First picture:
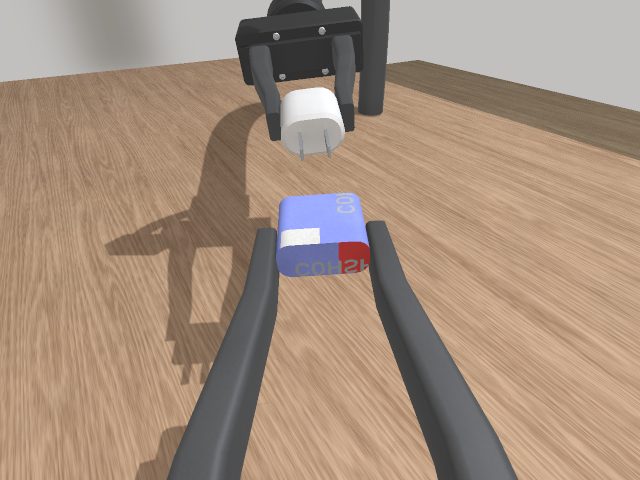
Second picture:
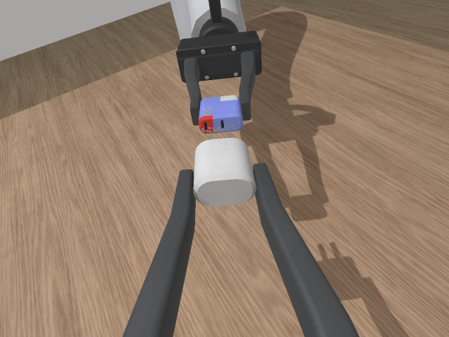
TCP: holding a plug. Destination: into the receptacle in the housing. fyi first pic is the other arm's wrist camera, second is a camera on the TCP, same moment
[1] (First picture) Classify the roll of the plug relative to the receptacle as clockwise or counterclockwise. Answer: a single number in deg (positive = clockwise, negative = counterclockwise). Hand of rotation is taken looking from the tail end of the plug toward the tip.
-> 2.3

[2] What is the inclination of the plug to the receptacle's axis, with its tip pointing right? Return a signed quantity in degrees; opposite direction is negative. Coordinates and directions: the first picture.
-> 2.2

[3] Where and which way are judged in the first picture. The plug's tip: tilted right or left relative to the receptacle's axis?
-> right

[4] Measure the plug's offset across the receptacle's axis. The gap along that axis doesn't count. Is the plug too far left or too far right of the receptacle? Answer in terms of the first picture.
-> left

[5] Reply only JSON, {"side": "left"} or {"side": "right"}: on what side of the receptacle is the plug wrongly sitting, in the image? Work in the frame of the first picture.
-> {"side": "left"}

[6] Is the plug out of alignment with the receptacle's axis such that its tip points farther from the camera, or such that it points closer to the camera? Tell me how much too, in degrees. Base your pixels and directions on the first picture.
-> farther, 1.1 degrees

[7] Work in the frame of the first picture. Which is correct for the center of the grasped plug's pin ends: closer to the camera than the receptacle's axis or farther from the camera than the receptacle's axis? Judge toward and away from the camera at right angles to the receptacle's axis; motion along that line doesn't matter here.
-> closer
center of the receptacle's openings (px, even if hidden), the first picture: [332, 205]
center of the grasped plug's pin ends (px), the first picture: [315, 153]
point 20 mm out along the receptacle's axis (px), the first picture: [329, 180]
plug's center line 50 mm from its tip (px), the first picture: [309, 108]
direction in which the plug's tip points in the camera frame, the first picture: [0.08, 0.67, -0.74]
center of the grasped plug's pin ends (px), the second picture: [220, 137]
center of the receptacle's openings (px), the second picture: [214, 125]
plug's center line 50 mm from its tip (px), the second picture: [224, 189]
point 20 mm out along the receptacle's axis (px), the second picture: [213, 140]
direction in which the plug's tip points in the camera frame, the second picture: [-0.06, -0.64, 0.77]
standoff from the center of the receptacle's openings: 30 mm
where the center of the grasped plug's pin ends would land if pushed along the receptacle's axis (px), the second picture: [220, 114]
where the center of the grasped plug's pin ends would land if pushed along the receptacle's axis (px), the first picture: [317, 189]

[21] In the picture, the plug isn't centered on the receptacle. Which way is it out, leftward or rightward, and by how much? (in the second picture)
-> Rightward, 4 mm
